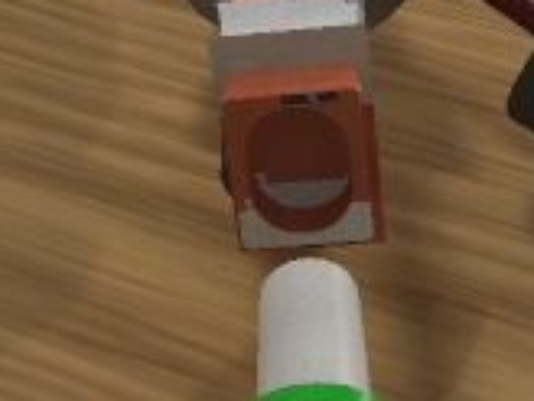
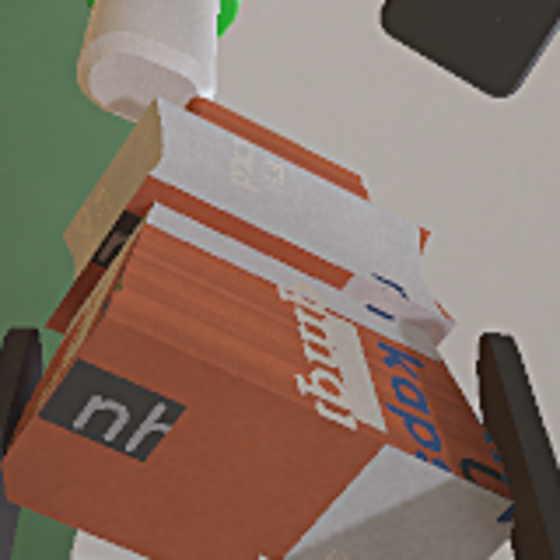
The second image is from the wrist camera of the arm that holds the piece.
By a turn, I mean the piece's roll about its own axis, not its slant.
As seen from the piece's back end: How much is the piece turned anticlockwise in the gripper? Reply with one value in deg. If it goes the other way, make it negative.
-32
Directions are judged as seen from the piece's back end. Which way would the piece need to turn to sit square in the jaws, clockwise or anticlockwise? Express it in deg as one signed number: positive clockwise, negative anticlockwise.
-32
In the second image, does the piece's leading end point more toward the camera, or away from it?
Away
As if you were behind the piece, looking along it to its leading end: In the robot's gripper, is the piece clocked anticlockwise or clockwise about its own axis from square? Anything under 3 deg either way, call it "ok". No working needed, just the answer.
Clockwise
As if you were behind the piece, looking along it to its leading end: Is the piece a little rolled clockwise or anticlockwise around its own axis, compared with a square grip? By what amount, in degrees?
32 deg clockwise
